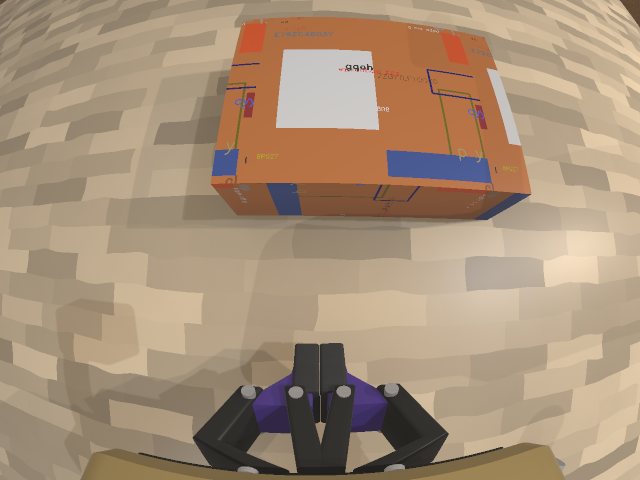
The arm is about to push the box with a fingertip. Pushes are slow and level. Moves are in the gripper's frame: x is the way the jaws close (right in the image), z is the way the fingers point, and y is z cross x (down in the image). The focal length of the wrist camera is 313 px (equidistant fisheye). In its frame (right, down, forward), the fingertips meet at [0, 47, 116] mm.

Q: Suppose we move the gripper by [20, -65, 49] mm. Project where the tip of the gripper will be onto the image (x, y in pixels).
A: [362, 165]

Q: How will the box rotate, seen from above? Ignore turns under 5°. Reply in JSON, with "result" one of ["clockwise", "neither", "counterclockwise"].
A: {"result": "neither"}
